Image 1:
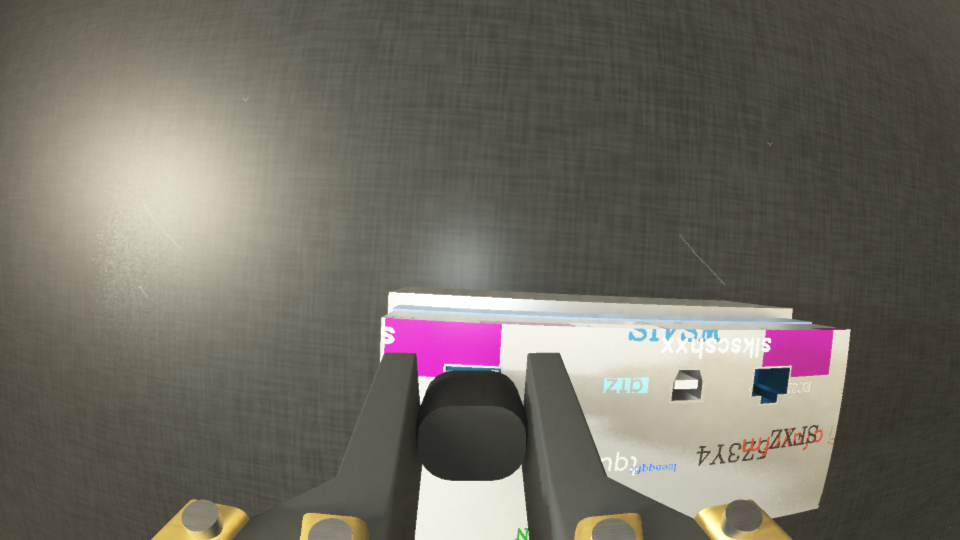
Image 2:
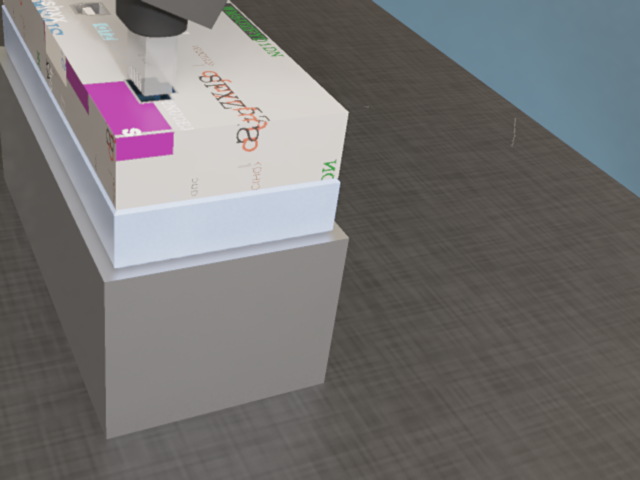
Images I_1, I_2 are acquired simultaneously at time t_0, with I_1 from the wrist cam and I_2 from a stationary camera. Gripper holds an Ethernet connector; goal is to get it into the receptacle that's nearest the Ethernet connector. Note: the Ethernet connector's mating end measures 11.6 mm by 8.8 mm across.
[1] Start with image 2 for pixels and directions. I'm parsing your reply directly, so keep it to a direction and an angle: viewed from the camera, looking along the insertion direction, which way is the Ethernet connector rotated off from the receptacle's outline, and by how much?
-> counterclockwise 3°
